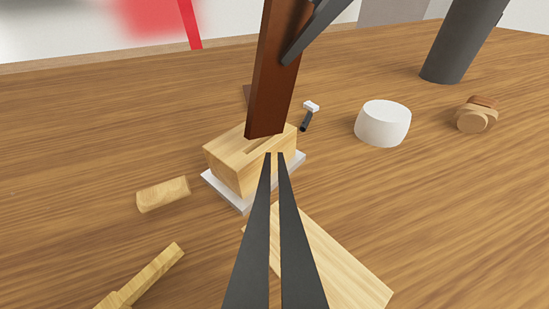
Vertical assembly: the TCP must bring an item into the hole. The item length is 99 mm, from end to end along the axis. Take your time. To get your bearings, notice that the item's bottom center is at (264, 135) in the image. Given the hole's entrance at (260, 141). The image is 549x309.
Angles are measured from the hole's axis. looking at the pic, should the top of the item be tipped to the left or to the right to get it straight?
left

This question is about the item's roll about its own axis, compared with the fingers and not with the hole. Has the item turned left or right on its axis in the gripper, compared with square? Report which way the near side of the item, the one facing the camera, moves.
Right

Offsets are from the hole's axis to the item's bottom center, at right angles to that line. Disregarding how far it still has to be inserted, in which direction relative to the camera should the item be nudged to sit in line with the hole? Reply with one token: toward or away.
away

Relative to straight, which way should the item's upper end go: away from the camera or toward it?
Its upper end should go toward the camera.

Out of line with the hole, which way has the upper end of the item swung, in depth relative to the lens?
Away from the lens

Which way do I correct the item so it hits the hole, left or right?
left

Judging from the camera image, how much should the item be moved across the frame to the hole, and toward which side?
4.4 mm toward the left
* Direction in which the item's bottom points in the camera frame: [-0.21, 0.87, 0.45]
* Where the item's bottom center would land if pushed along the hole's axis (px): (265, 151)
